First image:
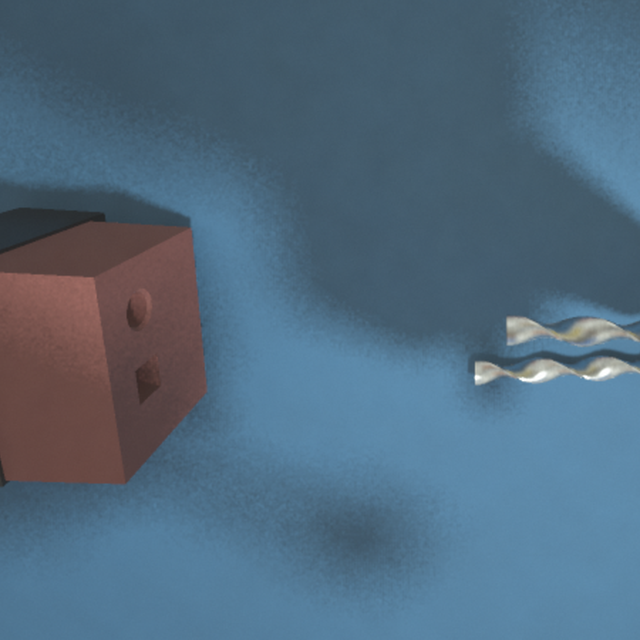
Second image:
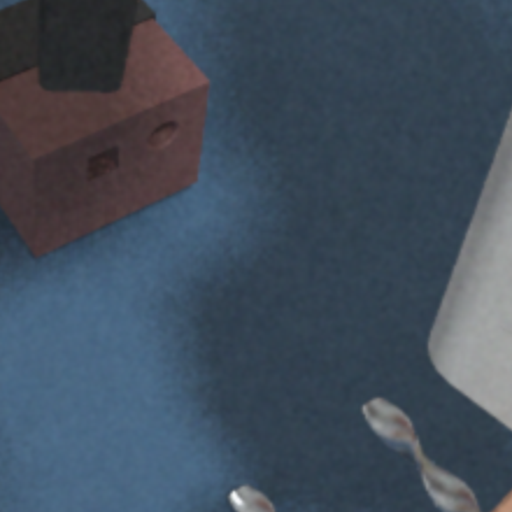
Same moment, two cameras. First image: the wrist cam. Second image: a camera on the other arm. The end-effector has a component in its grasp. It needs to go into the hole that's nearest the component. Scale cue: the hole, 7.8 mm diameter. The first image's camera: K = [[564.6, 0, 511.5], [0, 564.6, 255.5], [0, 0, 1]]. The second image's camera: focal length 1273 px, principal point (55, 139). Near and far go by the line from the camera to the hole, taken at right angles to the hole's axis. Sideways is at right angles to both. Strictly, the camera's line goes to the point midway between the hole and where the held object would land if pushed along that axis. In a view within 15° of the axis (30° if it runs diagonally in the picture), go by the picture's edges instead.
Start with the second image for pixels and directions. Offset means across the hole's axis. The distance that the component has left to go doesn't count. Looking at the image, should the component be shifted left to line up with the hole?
No
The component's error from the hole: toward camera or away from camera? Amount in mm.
Away from camera, 1.3 mm.
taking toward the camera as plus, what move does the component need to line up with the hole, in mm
+1.3 mm
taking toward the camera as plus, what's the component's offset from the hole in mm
-1.3 mm
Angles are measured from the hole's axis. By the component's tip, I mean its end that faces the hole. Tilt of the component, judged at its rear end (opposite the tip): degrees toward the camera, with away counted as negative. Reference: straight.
-1.6°
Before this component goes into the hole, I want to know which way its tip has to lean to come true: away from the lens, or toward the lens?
Away from the lens
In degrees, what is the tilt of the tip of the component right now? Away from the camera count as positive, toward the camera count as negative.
-1.6°
